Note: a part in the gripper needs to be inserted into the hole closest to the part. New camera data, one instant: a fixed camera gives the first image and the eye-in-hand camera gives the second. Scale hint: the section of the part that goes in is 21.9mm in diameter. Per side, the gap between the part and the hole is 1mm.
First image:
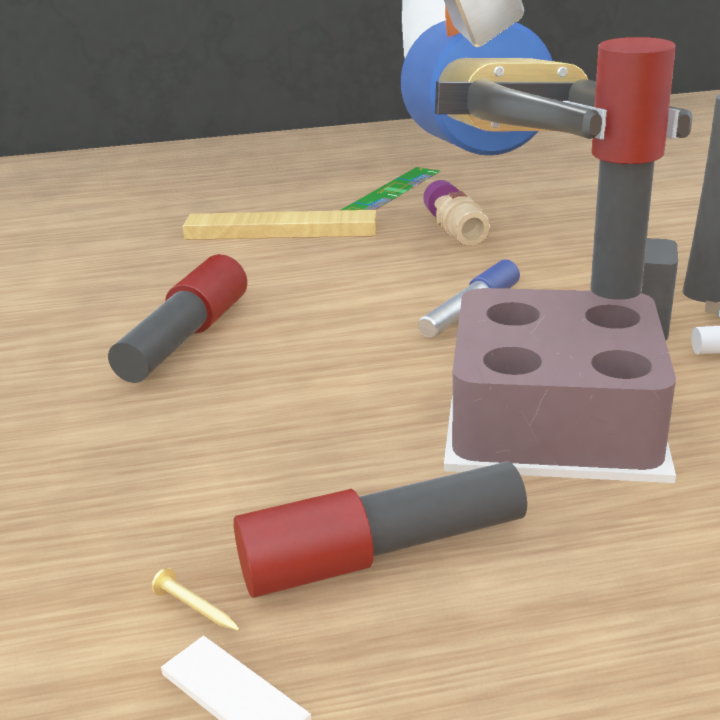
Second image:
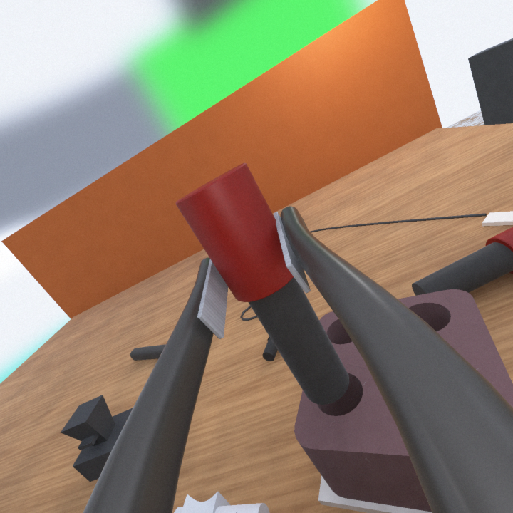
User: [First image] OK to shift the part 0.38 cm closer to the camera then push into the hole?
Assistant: Yes. It's already straight, so go ahead.
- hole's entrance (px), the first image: x=612, y=316
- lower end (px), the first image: x=615, y=289
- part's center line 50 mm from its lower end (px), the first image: x=625, y=179
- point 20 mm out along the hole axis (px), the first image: x=616, y=274
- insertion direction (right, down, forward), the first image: [0.04, 0.88, 0.48]
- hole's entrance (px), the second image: x=338, y=392
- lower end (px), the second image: x=326, y=382
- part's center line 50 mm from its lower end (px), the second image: x=278, y=299
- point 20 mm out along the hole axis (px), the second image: x=321, y=363
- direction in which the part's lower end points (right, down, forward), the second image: [0.47, 0.83, 0.30]
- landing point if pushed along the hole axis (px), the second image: x=335, y=399
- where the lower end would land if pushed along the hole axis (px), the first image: x=613, y=312

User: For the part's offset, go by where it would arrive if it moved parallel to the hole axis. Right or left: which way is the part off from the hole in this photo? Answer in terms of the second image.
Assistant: It's off to the left.
